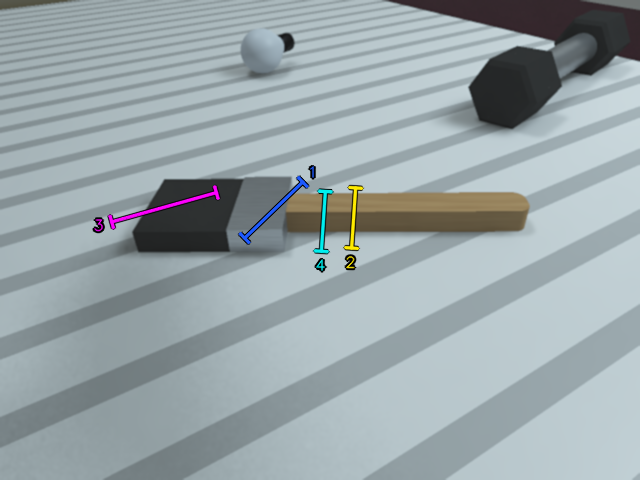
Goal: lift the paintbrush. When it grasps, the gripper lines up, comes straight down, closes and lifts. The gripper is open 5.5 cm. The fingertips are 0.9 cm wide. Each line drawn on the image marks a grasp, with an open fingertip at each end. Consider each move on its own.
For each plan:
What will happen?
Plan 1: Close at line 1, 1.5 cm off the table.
The fingers miss it, and close on air.
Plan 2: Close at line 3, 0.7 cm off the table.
A finger hits the paintbrush on the way in.
